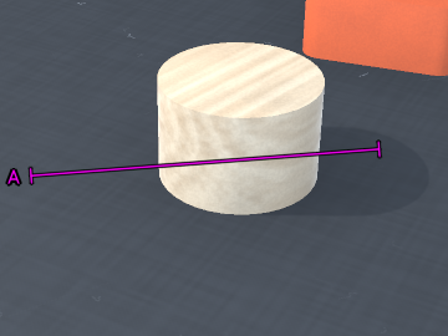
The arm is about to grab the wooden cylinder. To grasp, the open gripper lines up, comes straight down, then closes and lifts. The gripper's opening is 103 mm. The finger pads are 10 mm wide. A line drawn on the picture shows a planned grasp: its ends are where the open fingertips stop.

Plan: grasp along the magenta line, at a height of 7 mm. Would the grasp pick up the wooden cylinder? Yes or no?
Yes
